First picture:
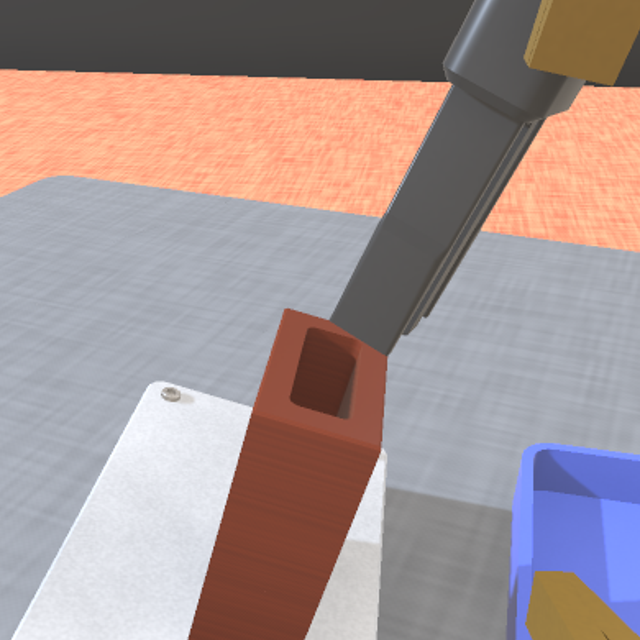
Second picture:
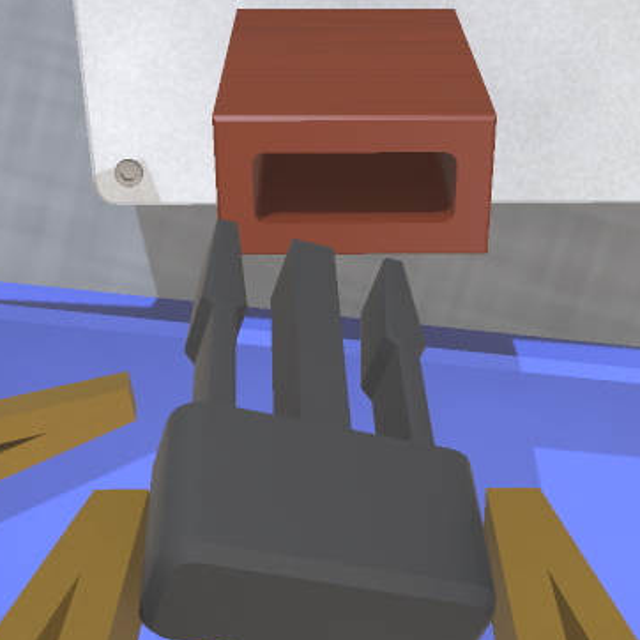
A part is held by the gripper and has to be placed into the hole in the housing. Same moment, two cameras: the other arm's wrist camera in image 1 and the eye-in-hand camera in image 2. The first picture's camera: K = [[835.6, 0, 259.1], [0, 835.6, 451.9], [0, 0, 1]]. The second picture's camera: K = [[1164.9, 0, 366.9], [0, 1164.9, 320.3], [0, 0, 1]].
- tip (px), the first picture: (382, 317)
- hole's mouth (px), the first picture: (328, 369)
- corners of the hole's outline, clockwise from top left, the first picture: (307, 325), (362, 341), (352, 421), (288, 402)
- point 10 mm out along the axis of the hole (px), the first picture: (350, 302)
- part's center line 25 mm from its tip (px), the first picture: (497, 113)
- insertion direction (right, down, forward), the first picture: [-0.23, 0.78, 0.58]
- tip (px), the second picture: (301, 270)
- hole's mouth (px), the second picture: (354, 188)
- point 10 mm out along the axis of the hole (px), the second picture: (357, 228)
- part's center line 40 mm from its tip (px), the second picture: (320, 596)
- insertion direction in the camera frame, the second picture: [-0.04, -0.49, 0.87]
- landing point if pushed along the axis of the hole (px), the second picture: (302, 220)
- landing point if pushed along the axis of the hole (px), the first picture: (353, 399)

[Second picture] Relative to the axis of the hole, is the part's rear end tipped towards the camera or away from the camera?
away

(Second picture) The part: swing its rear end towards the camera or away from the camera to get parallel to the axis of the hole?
towards

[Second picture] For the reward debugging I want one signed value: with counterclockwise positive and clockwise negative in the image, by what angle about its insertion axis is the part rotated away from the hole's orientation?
-18°

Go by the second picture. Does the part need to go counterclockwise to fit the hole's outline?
Yes

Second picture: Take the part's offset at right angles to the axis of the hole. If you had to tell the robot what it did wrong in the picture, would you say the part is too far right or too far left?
I'd say it's too far left.

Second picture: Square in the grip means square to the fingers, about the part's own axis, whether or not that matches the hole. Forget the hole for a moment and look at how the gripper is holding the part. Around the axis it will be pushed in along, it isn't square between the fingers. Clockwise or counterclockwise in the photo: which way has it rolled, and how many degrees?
clockwise, 18 degrees

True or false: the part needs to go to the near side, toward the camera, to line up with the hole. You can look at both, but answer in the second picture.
True

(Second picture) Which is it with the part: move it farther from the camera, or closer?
Move it closer to the camera, 3.7 mm.

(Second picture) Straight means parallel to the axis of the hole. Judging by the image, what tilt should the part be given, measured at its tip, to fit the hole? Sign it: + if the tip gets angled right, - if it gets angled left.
2°

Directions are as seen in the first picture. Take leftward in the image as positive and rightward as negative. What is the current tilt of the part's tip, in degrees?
9°

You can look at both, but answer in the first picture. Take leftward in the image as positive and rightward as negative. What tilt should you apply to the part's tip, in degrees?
-9°
